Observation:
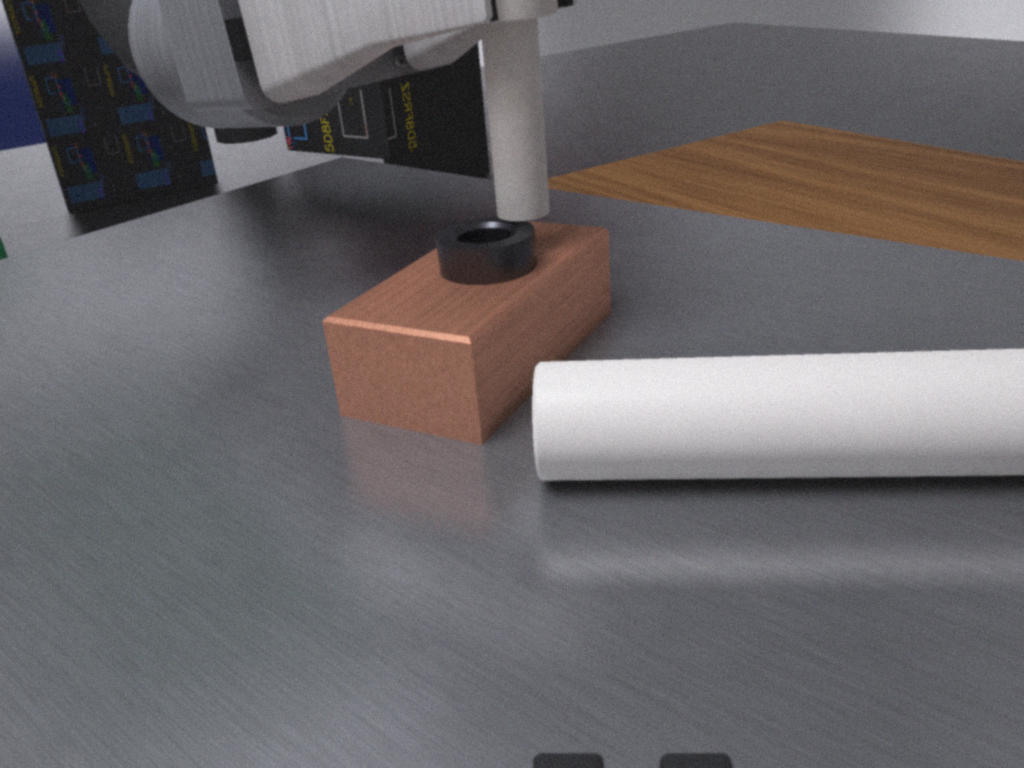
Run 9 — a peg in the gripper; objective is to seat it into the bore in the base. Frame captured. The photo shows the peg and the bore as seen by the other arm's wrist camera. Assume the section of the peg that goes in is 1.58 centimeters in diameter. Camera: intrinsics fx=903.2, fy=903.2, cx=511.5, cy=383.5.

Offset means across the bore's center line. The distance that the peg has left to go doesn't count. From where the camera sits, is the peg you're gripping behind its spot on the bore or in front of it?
Behind
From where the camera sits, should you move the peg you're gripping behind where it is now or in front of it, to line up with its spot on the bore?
In front
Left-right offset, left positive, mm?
-11.8 mm
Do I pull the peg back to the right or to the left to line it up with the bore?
left
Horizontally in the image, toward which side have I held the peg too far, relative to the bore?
The right.
